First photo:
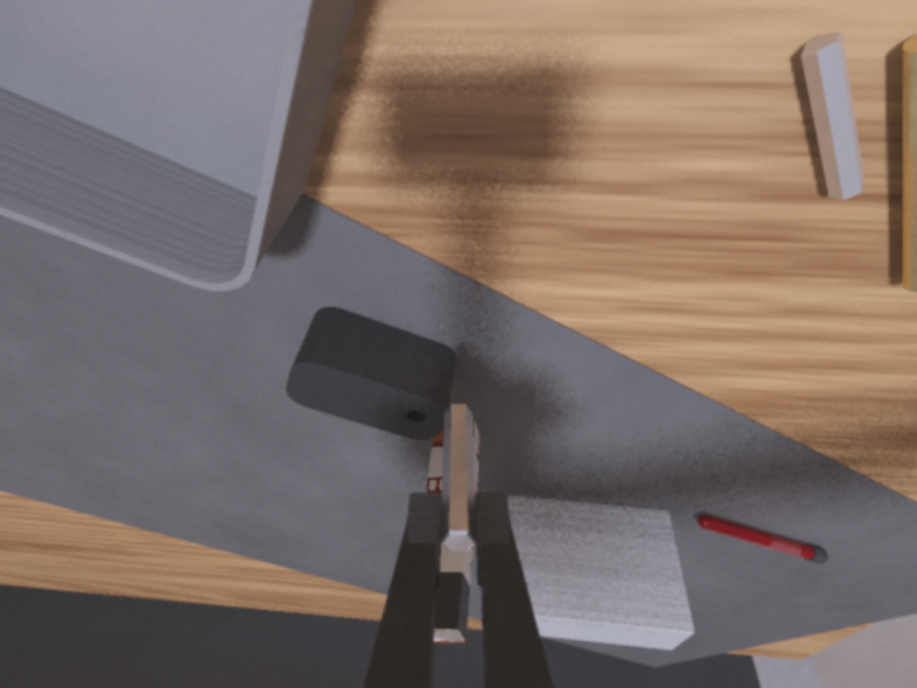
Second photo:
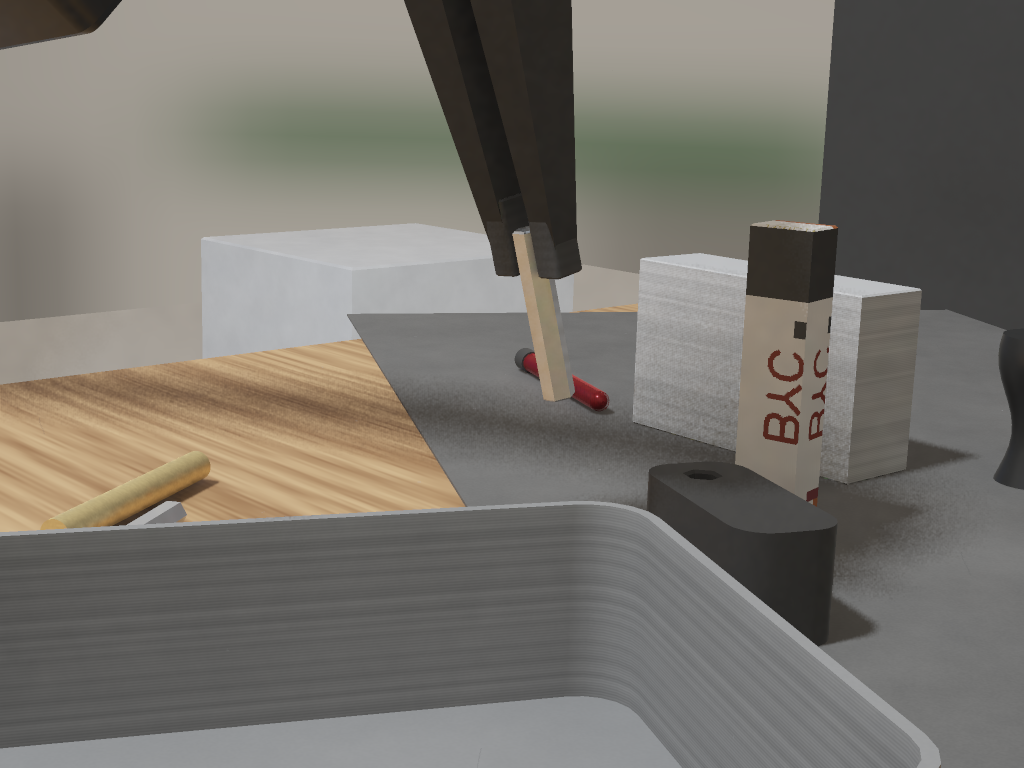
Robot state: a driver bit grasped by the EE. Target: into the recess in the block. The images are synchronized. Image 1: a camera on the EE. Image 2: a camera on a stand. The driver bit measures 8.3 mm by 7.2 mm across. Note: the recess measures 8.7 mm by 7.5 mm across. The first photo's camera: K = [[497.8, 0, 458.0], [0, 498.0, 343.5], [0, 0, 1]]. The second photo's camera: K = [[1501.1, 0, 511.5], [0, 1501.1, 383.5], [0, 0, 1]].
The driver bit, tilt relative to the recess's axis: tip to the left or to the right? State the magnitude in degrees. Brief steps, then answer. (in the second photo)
Tip at (559, 397)
30 mm back along its center line: (538, 282)
If it were straight, that would be at (564, 278)
The difference has a component of 25.1 px to the left
At about 4.07 px/mm, that's 25.1 / 4.07 = 6.2 mm
Its back end leans asin(6.2 / 30) = 12° that way, so its tip points to the right
=> 12° right
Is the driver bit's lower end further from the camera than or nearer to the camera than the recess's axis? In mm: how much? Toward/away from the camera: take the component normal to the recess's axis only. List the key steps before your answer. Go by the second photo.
The second photo: tip at (559, 397), recess at (702, 474)
The first photo: tip at (458, 412), recess at (416, 417)
Let g be the gap along the axis, d the offset away from the second photo's camera, and s the offset to the right in the second photo
s ≈ -37.3 mm
In the second photo it looks 16.9 mm out along the axis: 0.96 g + 0.27 d + 0.01 s = 16.9
In the first photo it looks 12.1 mm across the axis (right is positive): 0.8 d - 0.6 s = 12.1
Solving: g = 21.6 mm, d = -12.8 mm
=> 12.8 mm nearer
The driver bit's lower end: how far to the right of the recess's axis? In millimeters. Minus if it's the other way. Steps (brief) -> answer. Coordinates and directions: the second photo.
Tip at (559, 397), recess at (702, 474)
Gap along the axis ≈ 21.6 mm
Pushed straight in, it lands at (556, 480)
Its miss has a component of 145.7 px to the left
Scale that way ≈ 3.91 px/mm
Offset = 145.7 / 3.91 = 37.3 mm
=> -37.3
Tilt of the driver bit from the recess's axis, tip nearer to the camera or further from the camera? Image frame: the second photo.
Further
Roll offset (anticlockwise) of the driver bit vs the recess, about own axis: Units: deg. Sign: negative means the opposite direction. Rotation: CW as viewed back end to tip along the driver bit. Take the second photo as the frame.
23
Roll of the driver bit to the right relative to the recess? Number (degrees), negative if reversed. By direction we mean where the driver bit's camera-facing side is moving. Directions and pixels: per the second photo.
23
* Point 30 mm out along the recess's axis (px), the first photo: (402, 490)
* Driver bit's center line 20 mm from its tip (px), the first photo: (458, 463)
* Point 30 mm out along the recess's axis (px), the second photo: (709, 361)
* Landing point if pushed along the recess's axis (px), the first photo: (464, 359)
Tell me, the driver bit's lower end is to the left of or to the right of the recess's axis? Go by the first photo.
Right
